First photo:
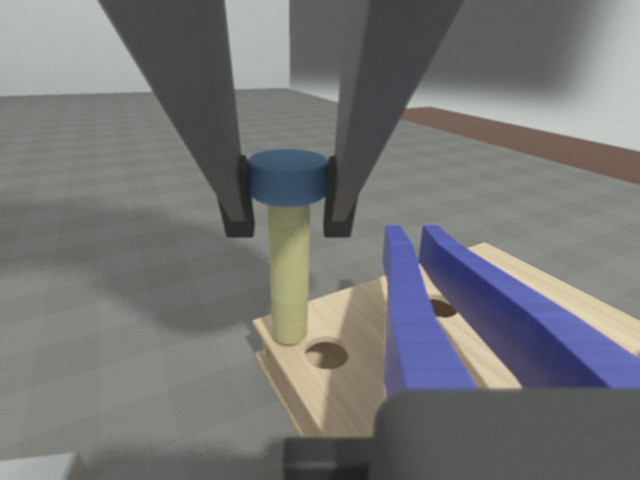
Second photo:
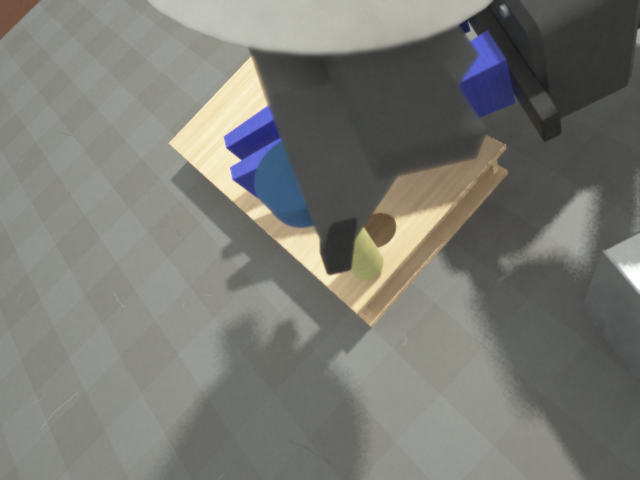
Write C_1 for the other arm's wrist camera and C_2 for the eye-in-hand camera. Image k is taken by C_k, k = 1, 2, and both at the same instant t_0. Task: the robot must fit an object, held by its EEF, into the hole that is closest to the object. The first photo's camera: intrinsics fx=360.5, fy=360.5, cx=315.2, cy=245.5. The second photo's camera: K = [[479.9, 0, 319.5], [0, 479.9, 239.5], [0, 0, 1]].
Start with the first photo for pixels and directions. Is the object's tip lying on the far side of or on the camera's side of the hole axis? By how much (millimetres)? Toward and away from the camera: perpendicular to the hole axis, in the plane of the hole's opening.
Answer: 7.7 mm to the far side
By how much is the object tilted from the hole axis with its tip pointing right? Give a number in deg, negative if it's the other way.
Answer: 0
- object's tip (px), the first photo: (290, 331)
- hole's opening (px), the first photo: (326, 351)
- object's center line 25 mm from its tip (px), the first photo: (289, 282)
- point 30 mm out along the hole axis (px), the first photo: (330, 291)
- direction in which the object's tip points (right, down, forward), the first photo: [-0.03, 0.87, 0.49]
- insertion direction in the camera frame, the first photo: [-0.03, 0.87, 0.49]
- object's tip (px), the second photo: (366, 263)
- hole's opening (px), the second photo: (375, 228)
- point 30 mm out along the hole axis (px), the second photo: (354, 194)
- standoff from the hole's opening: 3.3 mm
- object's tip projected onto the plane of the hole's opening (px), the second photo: (368, 266)
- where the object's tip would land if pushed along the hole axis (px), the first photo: (290, 337)
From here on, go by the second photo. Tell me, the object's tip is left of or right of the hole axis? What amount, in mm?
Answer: 3.7 mm left
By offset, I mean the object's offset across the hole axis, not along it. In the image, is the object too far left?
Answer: Yes
